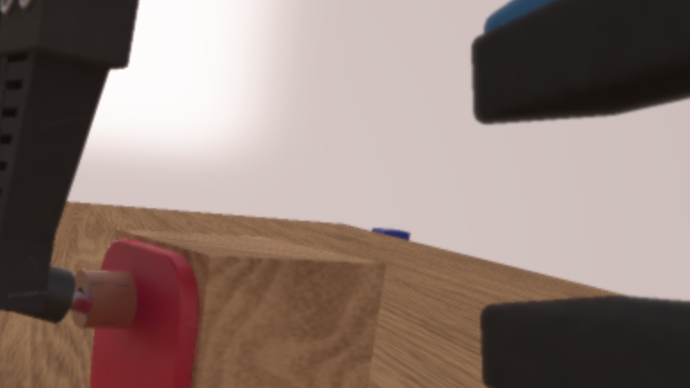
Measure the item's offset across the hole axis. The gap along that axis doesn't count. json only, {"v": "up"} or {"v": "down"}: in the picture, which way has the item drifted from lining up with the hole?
{"v": "down"}
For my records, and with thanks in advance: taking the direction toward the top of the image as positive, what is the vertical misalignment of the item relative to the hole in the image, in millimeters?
-1 mm
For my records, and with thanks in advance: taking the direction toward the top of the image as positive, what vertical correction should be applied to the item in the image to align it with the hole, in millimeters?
+1 mm
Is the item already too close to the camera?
Yes
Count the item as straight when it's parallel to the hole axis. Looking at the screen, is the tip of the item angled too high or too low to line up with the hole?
Too low
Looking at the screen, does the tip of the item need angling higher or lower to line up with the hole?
Higher
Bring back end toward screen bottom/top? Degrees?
Toward screen bottom, 13°
